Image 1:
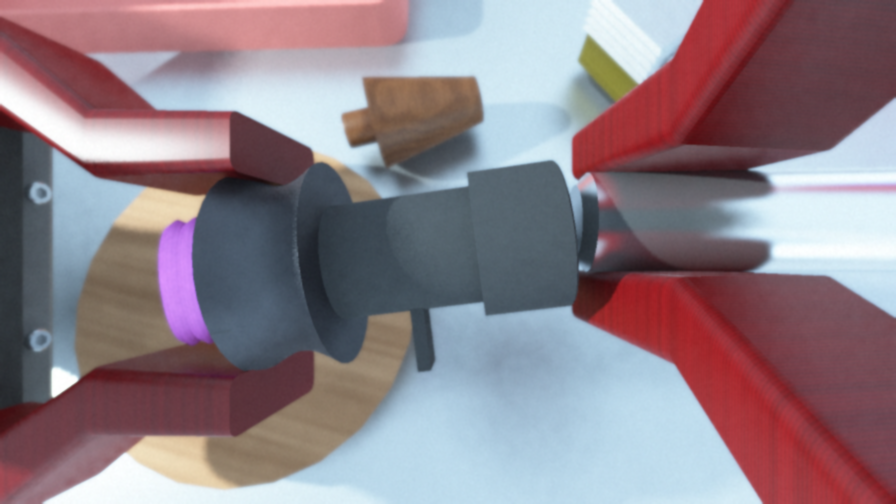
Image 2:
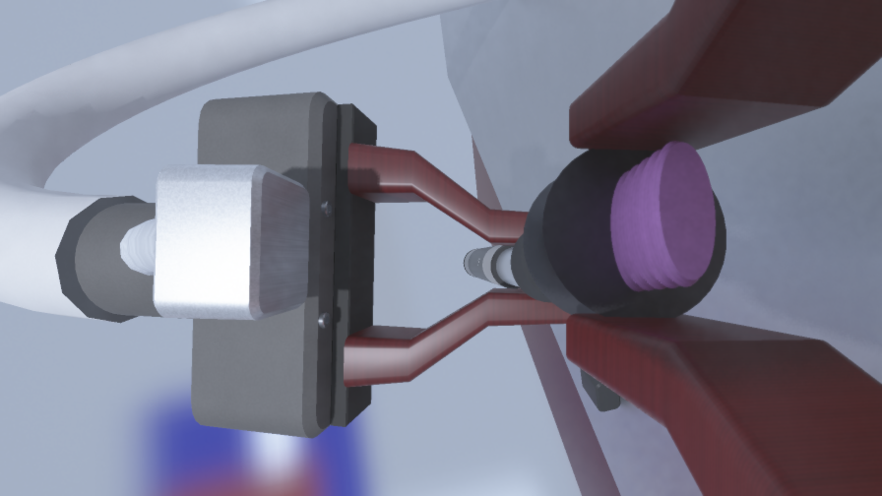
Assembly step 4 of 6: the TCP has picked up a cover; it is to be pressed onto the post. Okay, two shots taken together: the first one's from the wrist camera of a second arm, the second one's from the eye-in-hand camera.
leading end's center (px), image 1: (560, 233)
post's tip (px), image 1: (573, 222)
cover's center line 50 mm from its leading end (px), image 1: (240, 275)
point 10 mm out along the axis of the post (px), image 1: (506, 223)
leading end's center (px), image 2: (549, 263)
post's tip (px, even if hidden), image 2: (551, 269)
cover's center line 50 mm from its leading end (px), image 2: (644, 225)
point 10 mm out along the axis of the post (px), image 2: (563, 270)
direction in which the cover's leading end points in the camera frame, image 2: [-0.03, 0.14, 0.99]
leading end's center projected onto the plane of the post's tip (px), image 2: (546, 263)
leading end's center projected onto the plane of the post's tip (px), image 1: (575, 233)
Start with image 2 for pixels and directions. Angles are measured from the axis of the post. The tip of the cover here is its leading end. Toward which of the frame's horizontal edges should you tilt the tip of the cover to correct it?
Toward the top edge
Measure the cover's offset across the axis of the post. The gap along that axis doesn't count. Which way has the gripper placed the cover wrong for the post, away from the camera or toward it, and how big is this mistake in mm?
Toward the camera, 1.5 mm.
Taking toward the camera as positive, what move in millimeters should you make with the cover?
-1.5 mm
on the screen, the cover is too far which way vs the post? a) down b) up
b
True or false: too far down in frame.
False
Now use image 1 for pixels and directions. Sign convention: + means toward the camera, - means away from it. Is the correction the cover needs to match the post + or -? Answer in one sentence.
The correction is -.
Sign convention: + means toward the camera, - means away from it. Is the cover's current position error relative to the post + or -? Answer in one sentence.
The error is +.
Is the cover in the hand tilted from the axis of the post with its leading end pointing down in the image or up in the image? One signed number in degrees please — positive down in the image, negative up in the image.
-7
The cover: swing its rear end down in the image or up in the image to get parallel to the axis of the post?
up
